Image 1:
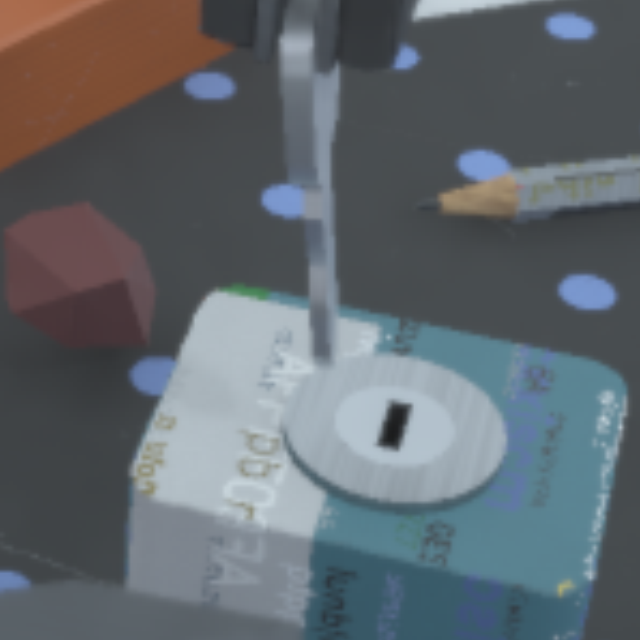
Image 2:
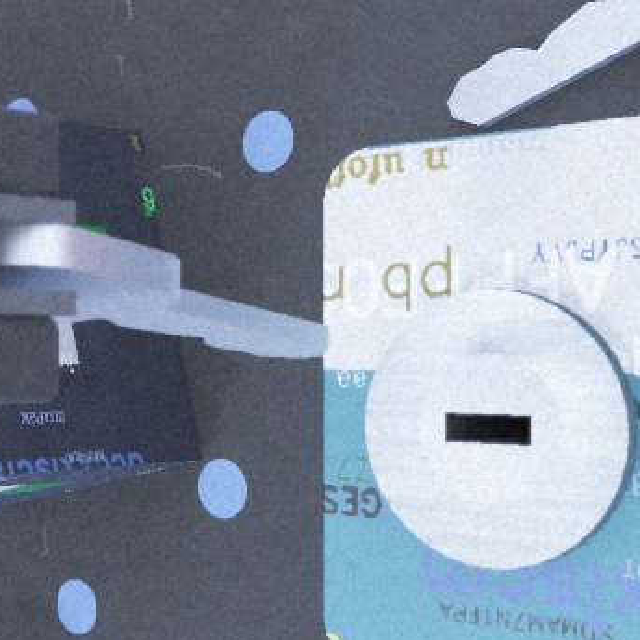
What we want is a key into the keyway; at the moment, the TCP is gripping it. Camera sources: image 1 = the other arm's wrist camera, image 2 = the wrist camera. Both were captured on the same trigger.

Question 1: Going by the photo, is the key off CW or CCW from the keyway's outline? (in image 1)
It's off 6° CCW.

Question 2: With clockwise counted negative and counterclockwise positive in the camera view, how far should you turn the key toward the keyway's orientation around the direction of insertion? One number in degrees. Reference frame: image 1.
-6°

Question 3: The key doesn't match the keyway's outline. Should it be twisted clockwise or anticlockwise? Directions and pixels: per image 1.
clockwise

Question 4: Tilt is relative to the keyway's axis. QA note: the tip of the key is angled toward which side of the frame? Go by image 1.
Right

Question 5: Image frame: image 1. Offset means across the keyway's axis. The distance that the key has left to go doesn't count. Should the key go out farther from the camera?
Yes

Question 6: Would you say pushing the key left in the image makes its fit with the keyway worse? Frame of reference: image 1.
Yes

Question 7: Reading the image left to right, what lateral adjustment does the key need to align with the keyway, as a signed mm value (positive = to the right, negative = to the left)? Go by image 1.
+8 mm
